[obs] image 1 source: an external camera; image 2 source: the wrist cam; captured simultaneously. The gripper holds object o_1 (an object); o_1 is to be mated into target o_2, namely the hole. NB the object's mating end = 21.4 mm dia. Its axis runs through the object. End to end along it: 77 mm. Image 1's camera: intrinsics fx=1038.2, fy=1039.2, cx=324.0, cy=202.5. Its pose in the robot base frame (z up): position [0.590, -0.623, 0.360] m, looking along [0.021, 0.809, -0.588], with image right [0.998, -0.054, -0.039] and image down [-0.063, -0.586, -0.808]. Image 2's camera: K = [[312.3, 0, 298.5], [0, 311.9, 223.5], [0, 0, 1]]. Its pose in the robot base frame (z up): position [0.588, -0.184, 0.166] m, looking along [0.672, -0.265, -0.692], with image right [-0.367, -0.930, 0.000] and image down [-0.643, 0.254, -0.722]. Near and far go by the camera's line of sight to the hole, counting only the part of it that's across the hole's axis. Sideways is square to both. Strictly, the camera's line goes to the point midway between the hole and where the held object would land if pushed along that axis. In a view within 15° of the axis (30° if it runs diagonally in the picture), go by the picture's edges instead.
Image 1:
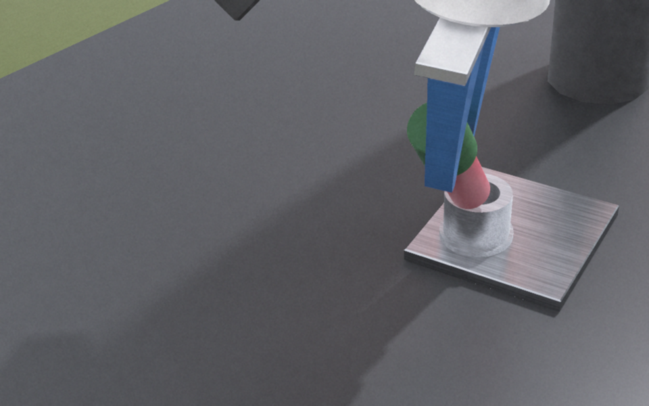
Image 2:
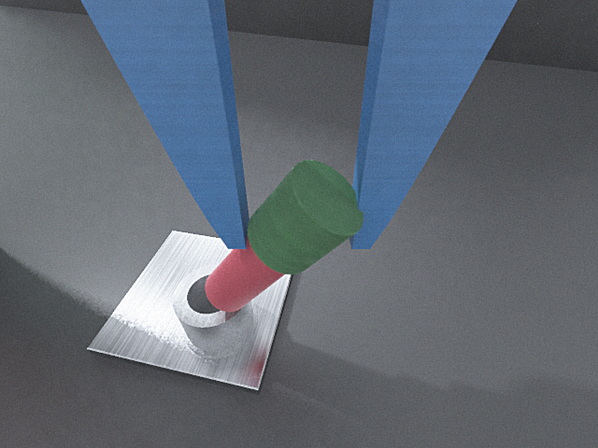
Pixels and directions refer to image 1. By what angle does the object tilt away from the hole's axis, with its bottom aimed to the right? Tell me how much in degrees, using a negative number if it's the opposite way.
13
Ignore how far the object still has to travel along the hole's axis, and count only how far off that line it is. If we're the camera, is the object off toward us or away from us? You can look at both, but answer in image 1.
toward us
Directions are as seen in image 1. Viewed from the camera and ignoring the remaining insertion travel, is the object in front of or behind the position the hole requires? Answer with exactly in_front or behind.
in_front
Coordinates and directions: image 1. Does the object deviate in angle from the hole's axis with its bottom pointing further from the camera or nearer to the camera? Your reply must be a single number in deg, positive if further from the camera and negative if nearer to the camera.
32
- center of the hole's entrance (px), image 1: [478, 192]
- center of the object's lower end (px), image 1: [469, 190]
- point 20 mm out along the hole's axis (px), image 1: [480, 160]
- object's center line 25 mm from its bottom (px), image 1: [459, 171]
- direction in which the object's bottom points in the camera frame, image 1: [0.33, 0.37, 0.87]
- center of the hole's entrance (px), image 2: [211, 292]
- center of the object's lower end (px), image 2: [227, 289]
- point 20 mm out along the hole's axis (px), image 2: [202, 267]
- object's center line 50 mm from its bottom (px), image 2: [283, 237]
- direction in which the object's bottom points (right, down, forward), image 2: [-0.55, 0.51, 0.66]
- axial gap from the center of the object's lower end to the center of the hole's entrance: 7.3 mm
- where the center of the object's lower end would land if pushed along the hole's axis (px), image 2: [230, 298]
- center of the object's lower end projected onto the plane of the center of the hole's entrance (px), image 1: [469, 201]
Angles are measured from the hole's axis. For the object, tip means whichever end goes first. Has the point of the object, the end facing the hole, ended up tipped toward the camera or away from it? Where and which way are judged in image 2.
Away from it
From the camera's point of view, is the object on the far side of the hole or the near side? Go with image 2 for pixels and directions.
The near side
